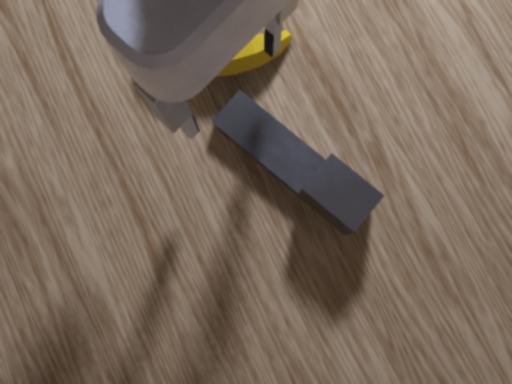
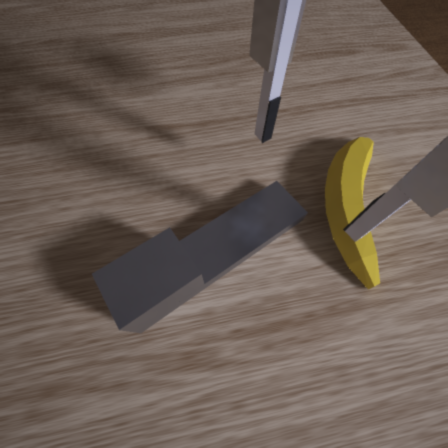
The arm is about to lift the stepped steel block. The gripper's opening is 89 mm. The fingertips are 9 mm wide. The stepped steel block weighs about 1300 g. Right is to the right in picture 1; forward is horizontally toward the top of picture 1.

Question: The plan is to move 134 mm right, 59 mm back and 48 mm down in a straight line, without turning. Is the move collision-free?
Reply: No.
